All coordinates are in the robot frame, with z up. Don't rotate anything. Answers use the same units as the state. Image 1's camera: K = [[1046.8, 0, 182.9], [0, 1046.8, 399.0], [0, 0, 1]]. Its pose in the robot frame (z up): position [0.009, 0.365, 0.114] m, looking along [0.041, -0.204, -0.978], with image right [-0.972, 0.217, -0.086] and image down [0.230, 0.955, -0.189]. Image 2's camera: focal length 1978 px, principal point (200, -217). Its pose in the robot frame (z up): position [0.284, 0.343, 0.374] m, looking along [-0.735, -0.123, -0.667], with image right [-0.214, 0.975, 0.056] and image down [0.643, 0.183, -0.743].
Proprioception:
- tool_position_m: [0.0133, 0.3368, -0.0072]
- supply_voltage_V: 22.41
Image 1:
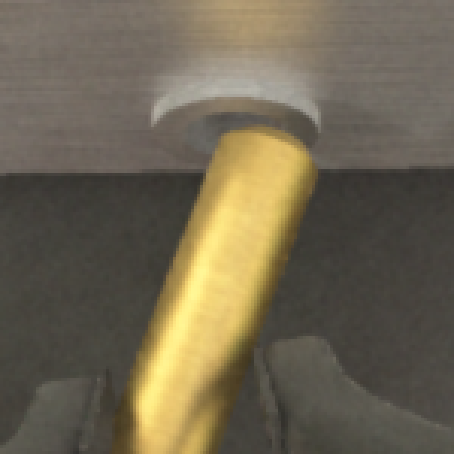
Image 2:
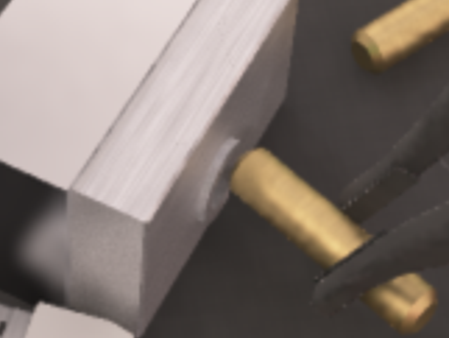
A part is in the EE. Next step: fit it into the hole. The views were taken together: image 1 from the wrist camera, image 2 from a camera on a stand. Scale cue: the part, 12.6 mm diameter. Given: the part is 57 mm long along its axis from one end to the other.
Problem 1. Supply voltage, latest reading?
22.41 V
